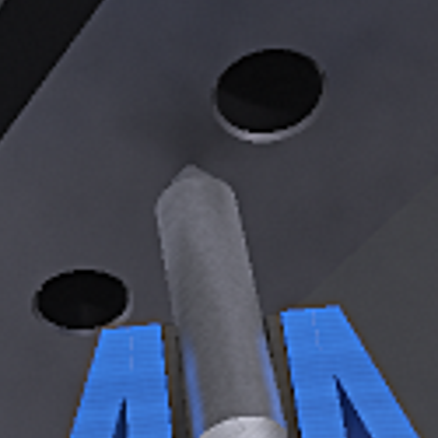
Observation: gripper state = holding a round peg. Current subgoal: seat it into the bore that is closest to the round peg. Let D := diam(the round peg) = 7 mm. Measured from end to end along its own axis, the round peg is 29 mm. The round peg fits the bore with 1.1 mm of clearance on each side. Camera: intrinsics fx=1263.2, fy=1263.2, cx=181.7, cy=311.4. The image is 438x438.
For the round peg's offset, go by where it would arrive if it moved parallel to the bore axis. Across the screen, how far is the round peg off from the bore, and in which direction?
8 mm to the left

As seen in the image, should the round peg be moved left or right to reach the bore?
Right

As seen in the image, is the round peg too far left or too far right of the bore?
Too far left

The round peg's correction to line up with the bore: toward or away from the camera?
Toward

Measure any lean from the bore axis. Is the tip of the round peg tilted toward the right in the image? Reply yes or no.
no
